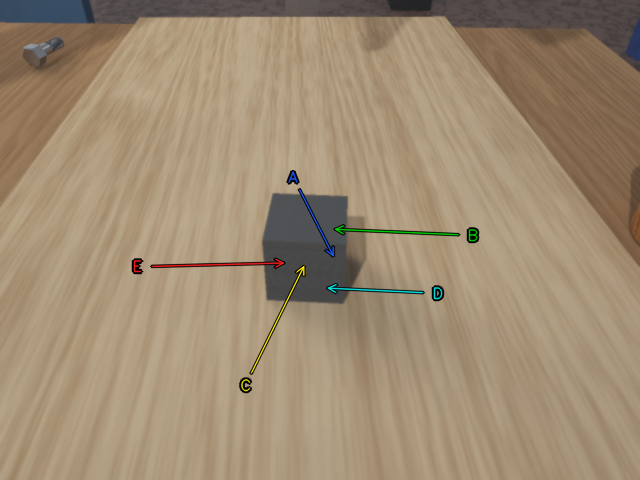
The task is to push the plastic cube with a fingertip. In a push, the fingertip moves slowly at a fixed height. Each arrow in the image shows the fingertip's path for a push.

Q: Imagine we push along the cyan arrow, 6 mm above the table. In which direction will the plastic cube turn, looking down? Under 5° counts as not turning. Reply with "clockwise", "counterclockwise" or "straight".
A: clockwise
